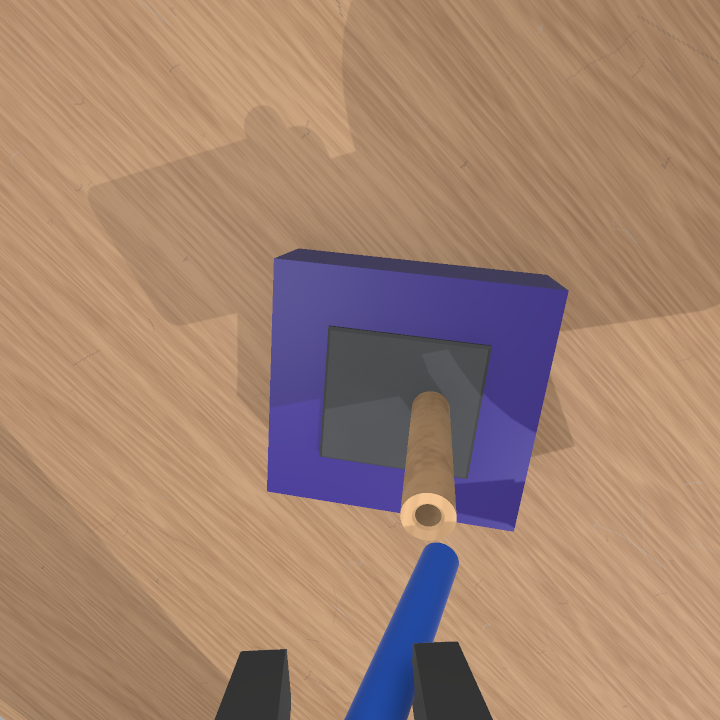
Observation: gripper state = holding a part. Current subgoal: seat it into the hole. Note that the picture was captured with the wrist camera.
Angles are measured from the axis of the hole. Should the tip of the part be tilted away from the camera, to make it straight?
No

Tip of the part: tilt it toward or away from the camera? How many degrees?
Toward, 4°

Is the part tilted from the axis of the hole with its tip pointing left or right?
Right

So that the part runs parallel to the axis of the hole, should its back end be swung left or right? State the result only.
Right

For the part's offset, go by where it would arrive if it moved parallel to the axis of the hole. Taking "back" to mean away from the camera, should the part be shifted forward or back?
back

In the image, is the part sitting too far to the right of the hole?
Yes

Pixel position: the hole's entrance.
(428, 517)

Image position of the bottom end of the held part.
(441, 556)

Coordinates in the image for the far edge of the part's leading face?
(440, 569)

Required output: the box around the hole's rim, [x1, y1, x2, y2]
[414, 505, 441, 528]

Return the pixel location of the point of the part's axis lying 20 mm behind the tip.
(395, 672)

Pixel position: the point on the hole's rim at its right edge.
(441, 517)

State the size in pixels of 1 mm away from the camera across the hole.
4.2

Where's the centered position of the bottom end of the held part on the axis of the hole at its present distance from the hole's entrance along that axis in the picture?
(425, 639)

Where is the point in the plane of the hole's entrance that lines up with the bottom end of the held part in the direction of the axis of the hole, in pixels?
(439, 452)
